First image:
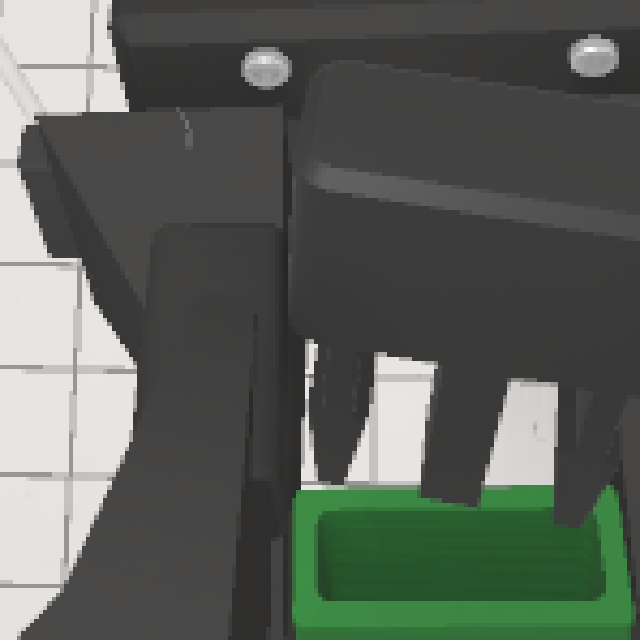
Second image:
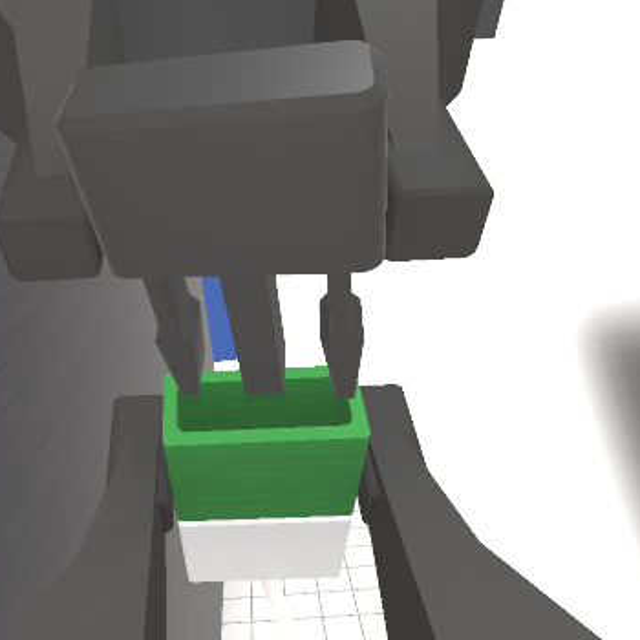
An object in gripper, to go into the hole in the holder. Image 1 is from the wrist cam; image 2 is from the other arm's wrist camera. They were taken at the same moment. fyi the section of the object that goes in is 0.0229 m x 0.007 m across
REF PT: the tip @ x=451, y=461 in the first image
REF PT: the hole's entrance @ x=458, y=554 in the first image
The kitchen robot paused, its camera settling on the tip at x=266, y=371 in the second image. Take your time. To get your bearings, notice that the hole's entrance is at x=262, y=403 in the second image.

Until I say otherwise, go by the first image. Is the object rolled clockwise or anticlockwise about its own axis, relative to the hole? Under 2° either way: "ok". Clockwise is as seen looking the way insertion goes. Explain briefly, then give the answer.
Across its tip, its midline runs from x=321, y=438 to x=583, y=485
Matched to the hole, that would run from x=320, y=456 to x=582, y=466
So it's rolled about 8° clockwise
Answer: Clockwise

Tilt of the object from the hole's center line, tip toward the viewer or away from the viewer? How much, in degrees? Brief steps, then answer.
Tip at x=451, y=461
30 mm back along its center line: x=497, y=246
If it were straight, that would be at x=445, y=242
The difference has a component of 1.5 px toward the viewer
At about 13.19 px/mm, that's 1.5 / 13.19 = 0.1 mm
Its tail end leans asin(0.1 / 30) = 0° that way
Answer: 0°

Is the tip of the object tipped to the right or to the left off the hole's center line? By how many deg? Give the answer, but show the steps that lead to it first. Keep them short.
Tip at x=451, y=461
30 mm back along its center line: x=497, y=246
If it were straight, that would be at x=445, y=242
The difference has a component of 52.0 px to the right
At about 15.31 px/mm, that's 52.0 / 15.31 = 3.4 mm
Its tail end leans asin(3.4 / 30) = 7° that way, so its tip points to the left
Answer: 7° left

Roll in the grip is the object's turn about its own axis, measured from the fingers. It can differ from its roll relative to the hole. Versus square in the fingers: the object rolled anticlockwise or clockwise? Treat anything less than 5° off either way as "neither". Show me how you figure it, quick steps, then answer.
Across its tip, its midline runs from x=321, y=438 to x=583, y=485
Square in the fingers, that would run from x=320, y=456 to x=582, y=466
So it's rolled about 8° clockwise
Answer: Clockwise

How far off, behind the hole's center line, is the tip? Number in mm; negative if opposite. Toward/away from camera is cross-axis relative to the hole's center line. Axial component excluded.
2.4
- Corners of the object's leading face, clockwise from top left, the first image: x=328, y=396, x=584, y=441, x=582, y=530, x=315, y=481
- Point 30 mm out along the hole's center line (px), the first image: x=453, y=363
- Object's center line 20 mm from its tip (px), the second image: x=245, y=258
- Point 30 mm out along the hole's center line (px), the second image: x=263, y=247
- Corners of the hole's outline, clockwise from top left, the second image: x=176, y=383, x=343, y=376, x=354, y=424, x=176, y=432
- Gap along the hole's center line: 11.0 mm
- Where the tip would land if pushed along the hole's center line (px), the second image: x=265, y=419
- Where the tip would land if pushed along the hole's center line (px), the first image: x=453, y=524

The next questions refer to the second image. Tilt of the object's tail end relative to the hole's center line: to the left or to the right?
Left

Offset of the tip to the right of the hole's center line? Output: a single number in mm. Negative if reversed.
0.5
